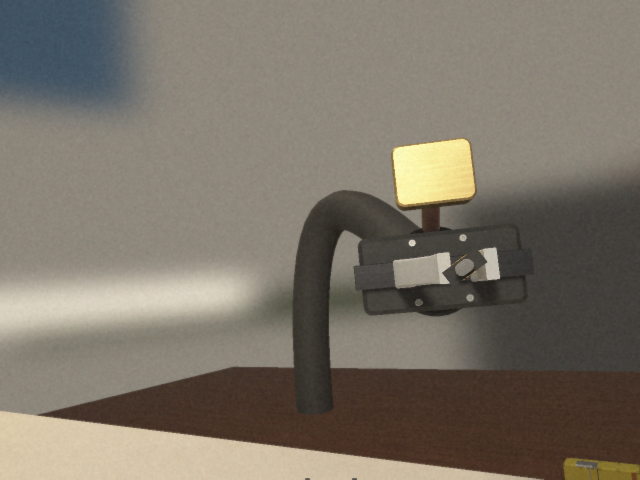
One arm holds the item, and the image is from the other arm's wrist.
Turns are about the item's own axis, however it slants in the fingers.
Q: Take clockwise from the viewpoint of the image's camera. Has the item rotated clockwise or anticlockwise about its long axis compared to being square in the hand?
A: Anticlockwise

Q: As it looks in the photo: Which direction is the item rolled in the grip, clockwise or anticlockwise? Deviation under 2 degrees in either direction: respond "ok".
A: Anticlockwise
